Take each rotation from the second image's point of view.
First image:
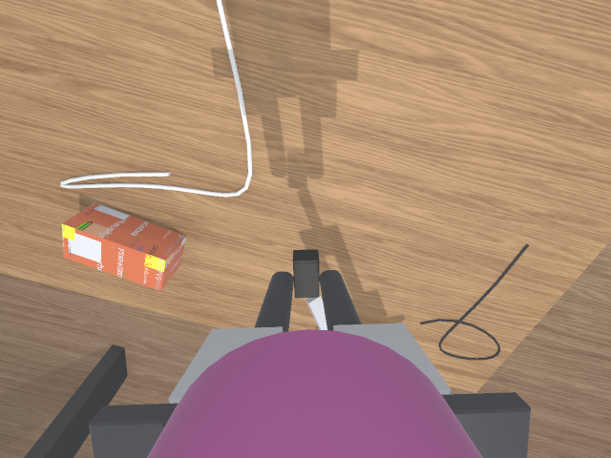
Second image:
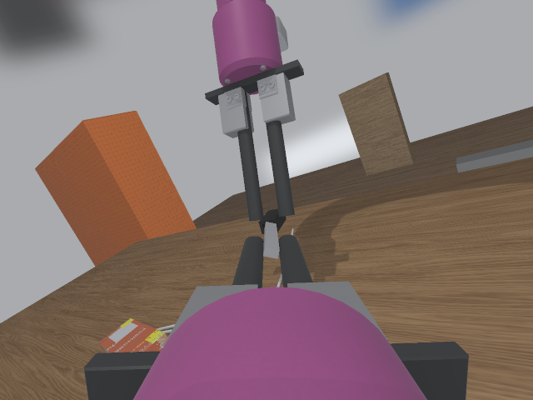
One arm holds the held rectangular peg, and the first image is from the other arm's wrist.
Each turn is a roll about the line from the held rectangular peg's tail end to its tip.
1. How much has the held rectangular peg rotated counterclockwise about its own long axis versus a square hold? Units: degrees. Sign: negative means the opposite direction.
-13

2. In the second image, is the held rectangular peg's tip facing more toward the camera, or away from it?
away

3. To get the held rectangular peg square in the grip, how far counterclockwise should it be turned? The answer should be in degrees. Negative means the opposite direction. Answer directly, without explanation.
13
